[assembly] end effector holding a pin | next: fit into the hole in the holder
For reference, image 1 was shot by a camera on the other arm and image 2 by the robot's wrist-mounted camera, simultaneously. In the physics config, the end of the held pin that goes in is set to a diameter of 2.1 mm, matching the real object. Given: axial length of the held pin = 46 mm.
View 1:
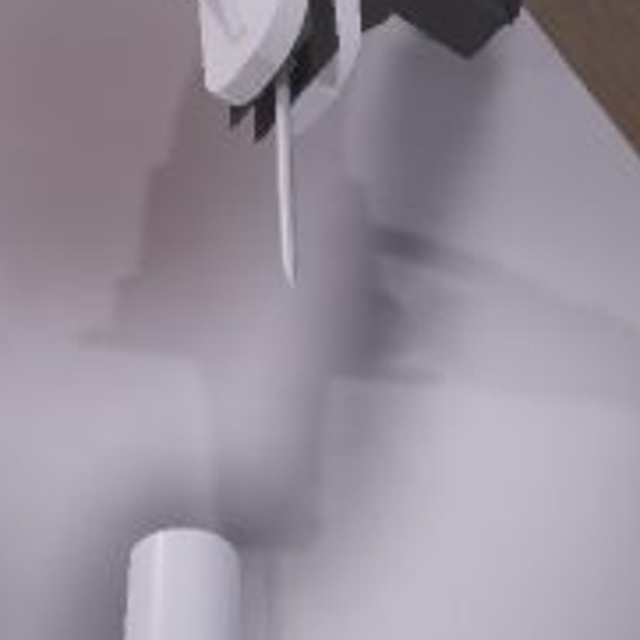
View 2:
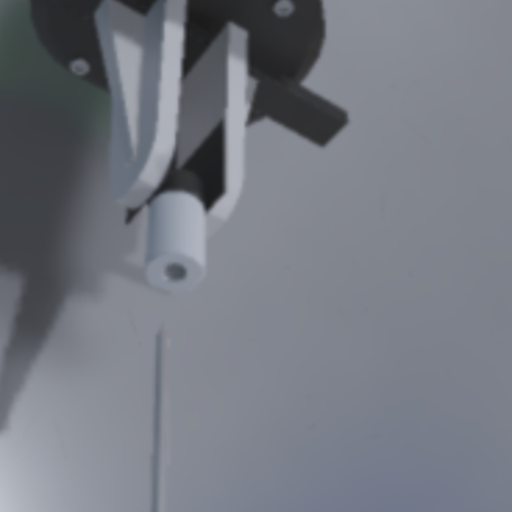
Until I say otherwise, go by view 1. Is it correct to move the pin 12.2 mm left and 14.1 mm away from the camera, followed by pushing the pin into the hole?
Yes. It's already straight, so go ahead.

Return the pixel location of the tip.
(290,286)

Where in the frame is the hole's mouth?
(184,556)

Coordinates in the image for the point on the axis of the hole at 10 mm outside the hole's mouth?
(186,482)

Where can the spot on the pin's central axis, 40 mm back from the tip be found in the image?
(282,87)

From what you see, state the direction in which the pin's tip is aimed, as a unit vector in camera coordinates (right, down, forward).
[-0.03, 0.72, -0.69]

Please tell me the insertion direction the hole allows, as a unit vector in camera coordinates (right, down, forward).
[-0.02, 0.71, -0.71]

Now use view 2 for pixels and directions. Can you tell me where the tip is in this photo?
(162,323)

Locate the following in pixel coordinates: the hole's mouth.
(174,272)

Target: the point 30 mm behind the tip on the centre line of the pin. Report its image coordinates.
(159,494)

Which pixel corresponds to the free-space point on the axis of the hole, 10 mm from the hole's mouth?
(174,312)

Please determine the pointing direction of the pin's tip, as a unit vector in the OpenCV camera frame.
[0.02, -0.71, 0.70]

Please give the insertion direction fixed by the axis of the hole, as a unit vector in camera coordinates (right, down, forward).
[0.03, -0.73, 0.68]

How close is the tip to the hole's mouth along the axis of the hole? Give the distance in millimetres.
27.9 mm

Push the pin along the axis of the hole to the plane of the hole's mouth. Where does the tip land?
(166,202)

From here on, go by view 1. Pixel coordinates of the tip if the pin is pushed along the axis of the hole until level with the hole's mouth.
(301,479)

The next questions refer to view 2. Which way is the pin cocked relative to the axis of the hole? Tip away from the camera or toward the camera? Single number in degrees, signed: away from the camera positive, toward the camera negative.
+1

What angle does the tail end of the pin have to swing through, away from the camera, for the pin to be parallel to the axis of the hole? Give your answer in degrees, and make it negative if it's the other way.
+1
